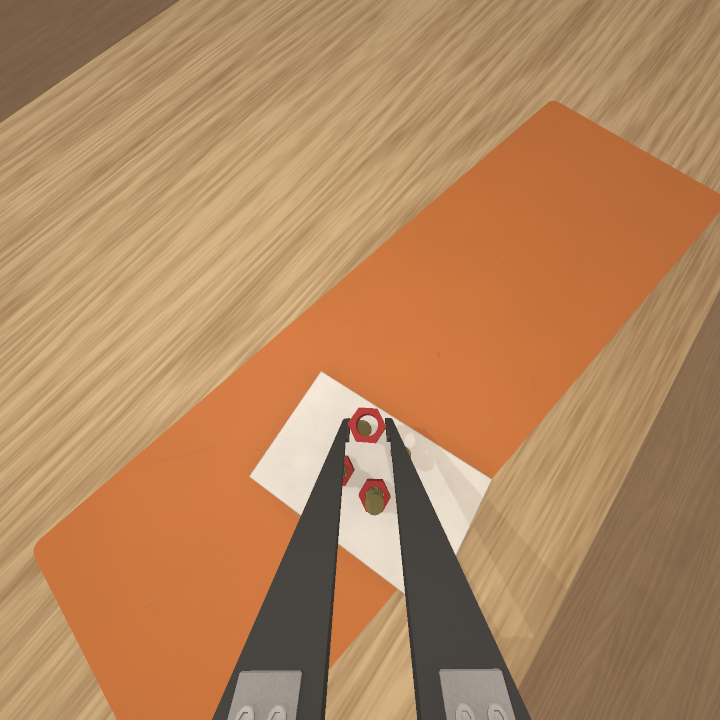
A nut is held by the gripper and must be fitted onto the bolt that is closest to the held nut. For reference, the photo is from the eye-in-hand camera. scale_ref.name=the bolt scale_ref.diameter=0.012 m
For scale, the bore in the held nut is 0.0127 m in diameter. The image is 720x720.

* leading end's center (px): [368, 426]
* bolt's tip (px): [361, 429]
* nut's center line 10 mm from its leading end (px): [366, 424]
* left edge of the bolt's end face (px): [352, 429]
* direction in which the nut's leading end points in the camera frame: [0.08, 0.32, 0.95]
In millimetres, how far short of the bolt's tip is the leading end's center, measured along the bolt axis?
Hard to tell when looking along the axis: about 2 to 22 mm. A look from the side would settle it.
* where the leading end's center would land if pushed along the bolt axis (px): [368, 426]
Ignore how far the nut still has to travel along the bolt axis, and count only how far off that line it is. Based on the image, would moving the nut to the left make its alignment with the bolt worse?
No
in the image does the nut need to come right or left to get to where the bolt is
left
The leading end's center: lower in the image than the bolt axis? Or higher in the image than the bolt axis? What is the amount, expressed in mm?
1.7 mm higher
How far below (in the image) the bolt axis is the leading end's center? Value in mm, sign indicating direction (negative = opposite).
-1.7
